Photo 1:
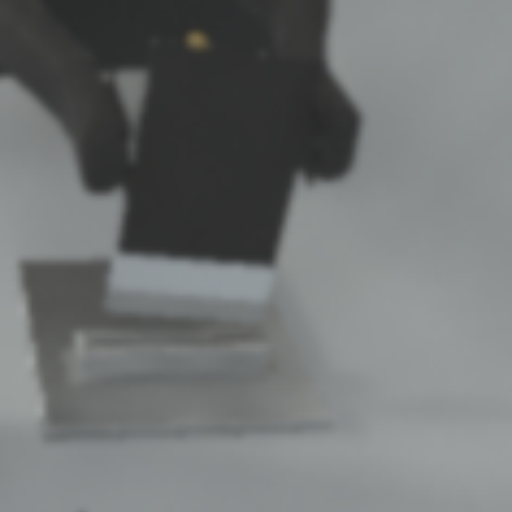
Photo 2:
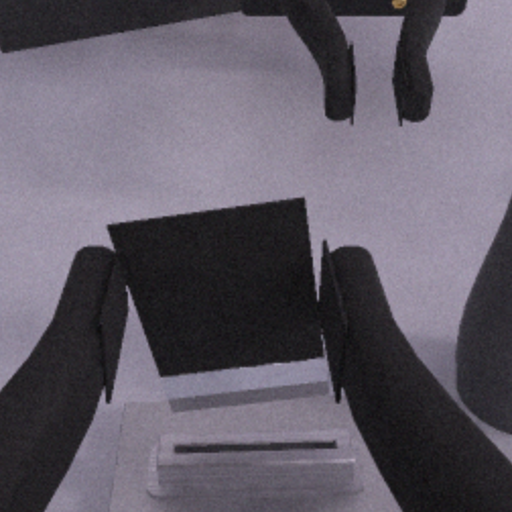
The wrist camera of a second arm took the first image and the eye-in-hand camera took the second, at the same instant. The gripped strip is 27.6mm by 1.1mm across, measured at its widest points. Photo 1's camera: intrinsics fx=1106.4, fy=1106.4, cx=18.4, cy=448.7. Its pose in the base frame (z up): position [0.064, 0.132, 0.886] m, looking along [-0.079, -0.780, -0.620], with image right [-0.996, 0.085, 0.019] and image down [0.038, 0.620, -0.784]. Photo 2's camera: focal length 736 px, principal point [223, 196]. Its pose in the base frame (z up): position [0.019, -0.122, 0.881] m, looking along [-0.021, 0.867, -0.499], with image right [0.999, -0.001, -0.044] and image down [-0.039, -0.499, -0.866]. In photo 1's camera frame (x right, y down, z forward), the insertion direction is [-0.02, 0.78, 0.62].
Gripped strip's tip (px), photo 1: [184, 316]
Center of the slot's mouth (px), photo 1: [172, 337]
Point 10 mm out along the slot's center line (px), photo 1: [179, 288]
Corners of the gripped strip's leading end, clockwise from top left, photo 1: [106, 308], [259, 321], [260, 323], [107, 310]
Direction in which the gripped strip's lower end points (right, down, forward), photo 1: [-0.13, 0.87, 0.47]
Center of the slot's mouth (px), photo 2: [254, 446]
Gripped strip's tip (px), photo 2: [250, 401]
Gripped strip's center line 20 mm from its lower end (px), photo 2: [232, 326]
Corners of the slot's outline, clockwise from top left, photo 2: [174, 445], [334, 439], [336, 447], [173, 452]
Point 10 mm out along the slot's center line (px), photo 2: [253, 404]
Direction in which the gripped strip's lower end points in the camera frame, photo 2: [0.16, 0.76, 0.63]
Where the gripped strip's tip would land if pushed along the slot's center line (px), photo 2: [251, 429]
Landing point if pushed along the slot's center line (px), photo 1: [179, 349]
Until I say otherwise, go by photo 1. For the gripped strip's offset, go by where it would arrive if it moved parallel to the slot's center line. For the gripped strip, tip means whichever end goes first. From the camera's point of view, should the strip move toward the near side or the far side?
Toward the far side.
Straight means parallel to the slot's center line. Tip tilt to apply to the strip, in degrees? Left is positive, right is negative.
-4°
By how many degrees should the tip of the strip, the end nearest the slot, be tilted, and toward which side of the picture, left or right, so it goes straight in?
4° to the right
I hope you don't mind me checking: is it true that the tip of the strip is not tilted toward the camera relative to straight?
No
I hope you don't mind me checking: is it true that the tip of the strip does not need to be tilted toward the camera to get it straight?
Yes
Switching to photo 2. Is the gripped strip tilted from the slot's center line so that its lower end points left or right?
Right
